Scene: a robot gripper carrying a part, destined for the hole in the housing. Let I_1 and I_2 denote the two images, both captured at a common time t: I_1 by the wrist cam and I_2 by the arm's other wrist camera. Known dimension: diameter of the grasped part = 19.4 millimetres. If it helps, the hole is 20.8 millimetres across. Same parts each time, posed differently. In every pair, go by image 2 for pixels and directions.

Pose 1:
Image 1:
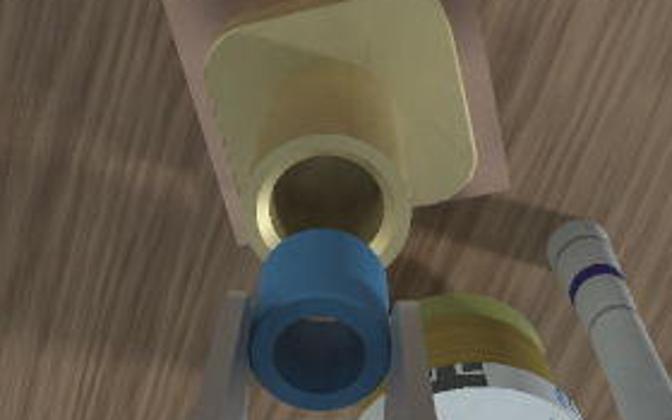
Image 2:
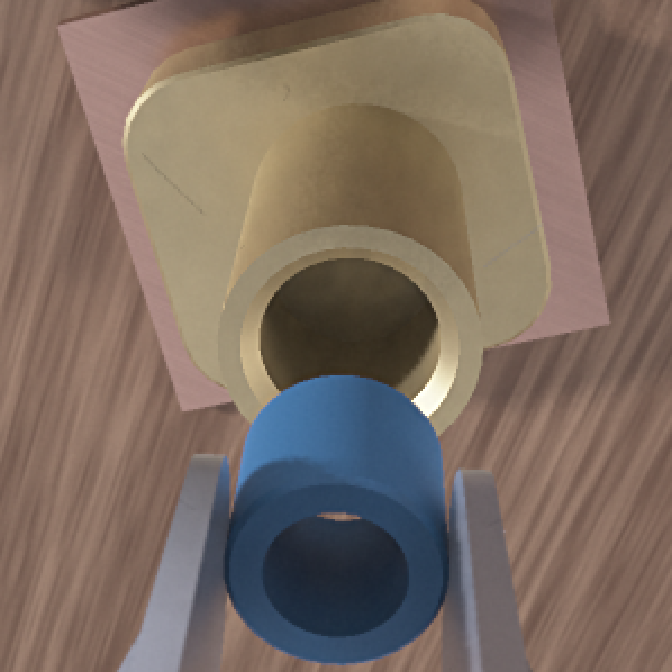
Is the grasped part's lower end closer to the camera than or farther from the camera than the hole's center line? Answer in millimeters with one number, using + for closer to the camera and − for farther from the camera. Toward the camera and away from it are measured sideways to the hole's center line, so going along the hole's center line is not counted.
0
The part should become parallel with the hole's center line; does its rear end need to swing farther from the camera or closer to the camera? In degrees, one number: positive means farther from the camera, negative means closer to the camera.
0
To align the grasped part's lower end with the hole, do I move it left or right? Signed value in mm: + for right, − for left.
0
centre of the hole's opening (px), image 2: [349, 349]
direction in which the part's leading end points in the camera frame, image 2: [0.07, -0.42, 0.90]

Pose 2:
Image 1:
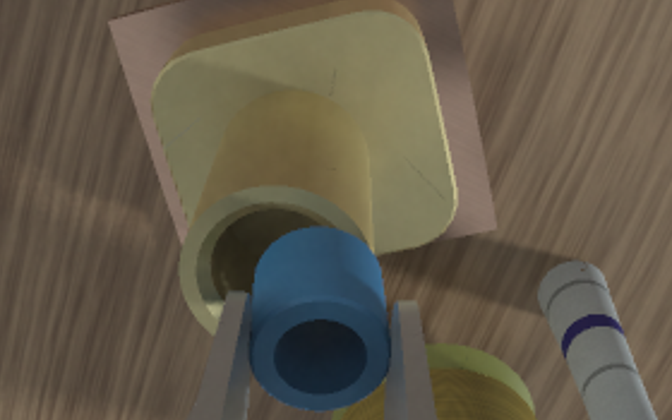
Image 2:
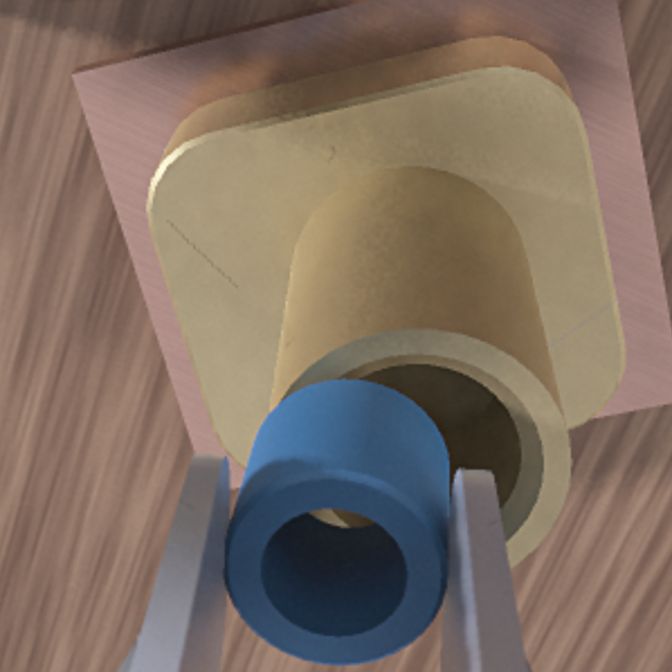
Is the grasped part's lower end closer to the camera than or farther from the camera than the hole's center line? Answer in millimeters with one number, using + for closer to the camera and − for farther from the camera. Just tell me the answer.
0
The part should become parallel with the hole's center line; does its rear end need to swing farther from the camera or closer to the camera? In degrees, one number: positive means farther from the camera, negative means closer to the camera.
3
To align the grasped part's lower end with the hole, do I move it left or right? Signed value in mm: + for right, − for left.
6
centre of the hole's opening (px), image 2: [415, 468]
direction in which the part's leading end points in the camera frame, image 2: [0.11, -0.38, 0.92]

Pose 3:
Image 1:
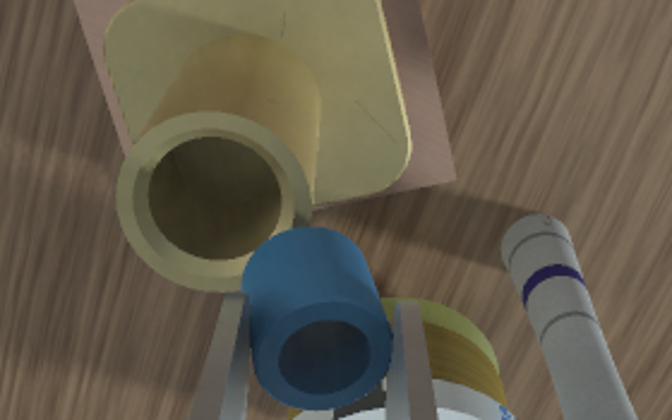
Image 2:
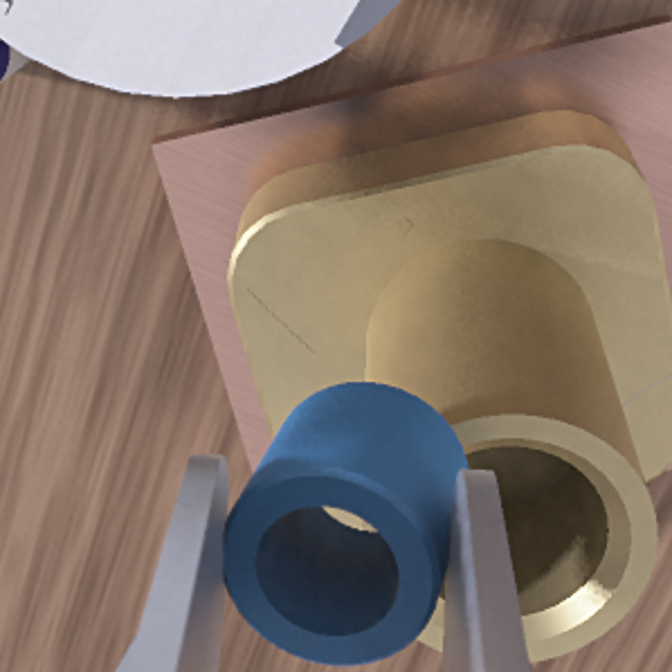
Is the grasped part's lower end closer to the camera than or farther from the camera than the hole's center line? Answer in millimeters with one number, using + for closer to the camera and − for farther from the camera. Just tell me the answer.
12
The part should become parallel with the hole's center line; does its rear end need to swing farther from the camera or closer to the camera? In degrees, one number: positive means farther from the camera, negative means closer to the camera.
5
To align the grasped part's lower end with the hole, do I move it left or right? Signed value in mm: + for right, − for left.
13
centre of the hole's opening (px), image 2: [508, 544]
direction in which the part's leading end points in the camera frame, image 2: [0.24, -0.36, 0.90]

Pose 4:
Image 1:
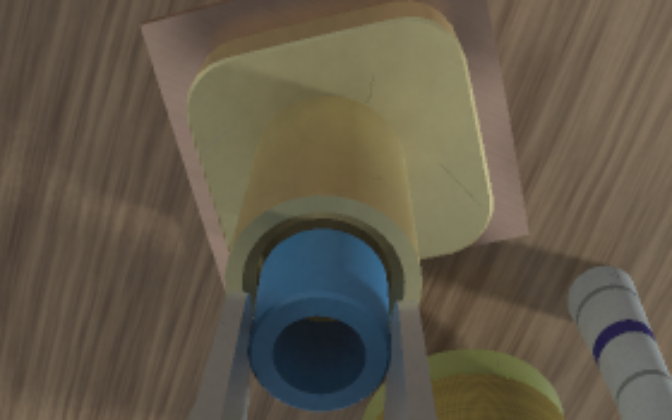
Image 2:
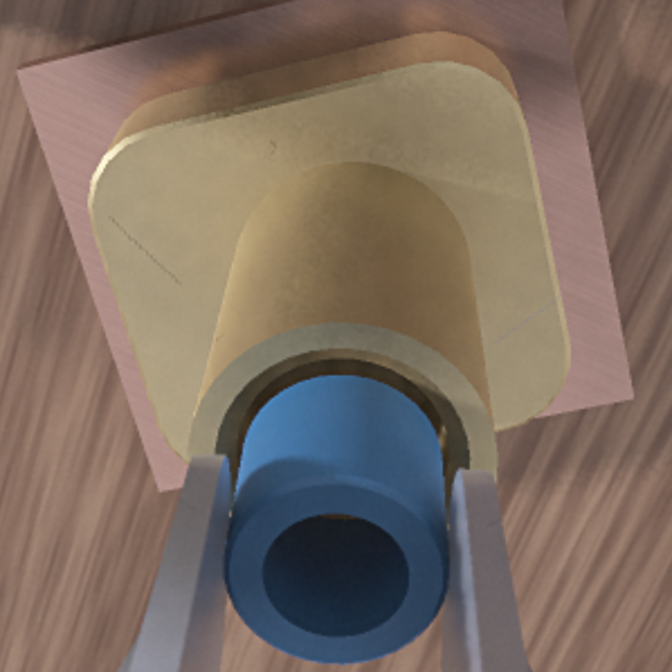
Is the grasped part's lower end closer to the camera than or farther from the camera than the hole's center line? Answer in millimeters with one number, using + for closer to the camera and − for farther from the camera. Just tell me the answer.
0
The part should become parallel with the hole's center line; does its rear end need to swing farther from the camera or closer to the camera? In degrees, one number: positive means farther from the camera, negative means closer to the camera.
0
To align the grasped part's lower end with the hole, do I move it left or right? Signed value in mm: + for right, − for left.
0
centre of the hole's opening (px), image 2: [341, 463]
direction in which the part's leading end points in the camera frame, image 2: [0.06, -0.42, 0.90]

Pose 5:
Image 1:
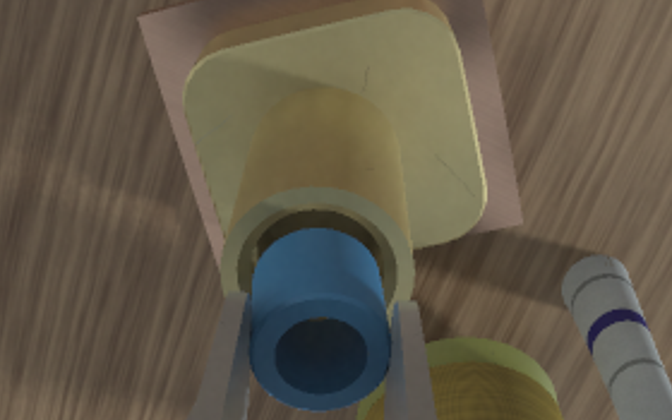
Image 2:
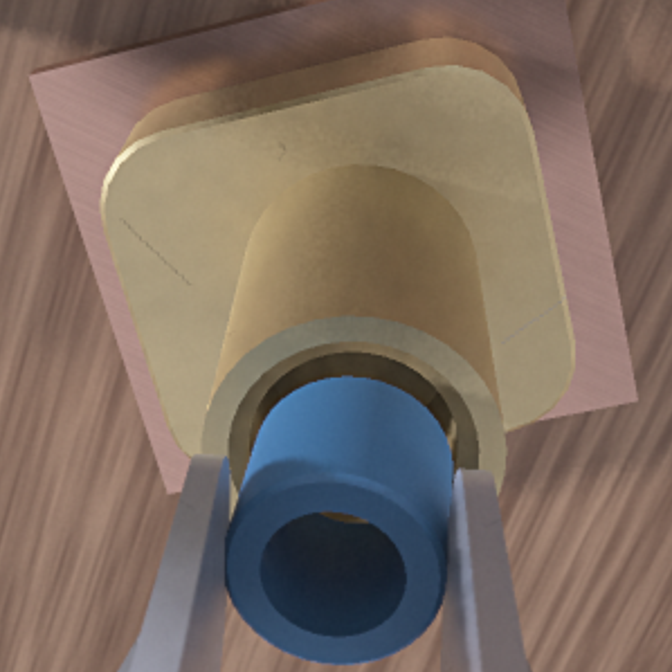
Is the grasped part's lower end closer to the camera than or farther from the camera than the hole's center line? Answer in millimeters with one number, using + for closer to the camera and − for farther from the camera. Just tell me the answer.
0
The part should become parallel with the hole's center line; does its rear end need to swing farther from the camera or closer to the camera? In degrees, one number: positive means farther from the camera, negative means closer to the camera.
0
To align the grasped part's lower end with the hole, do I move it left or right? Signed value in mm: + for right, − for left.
0
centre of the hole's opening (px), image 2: [352, 456]
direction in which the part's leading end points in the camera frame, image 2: [0.13, -0.41, 0.90]

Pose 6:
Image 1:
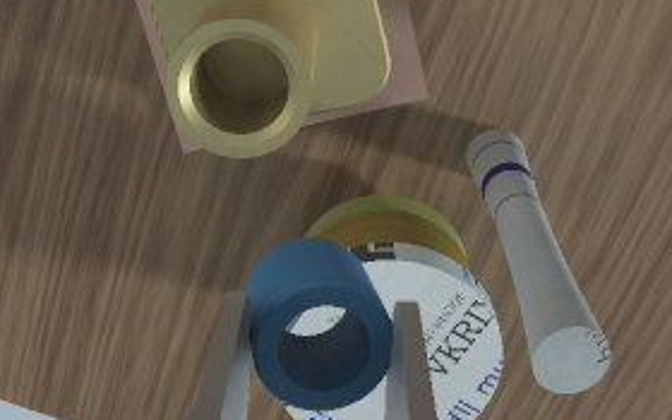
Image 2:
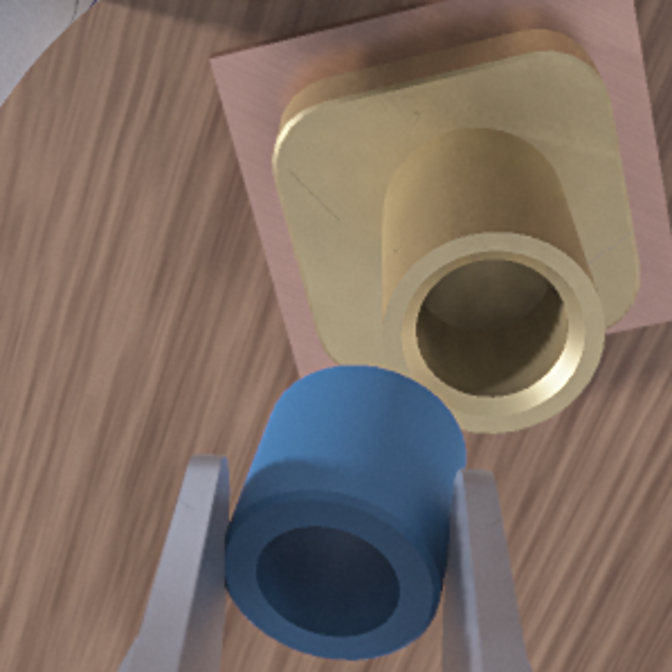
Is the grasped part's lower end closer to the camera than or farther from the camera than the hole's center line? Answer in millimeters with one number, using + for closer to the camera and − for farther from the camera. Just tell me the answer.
16
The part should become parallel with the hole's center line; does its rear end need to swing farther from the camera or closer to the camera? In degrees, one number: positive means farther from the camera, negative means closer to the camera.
-8
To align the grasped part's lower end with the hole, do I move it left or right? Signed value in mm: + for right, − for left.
15
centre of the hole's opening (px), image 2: [492, 335]
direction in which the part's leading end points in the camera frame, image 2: [0.22, -0.54, 0.81]
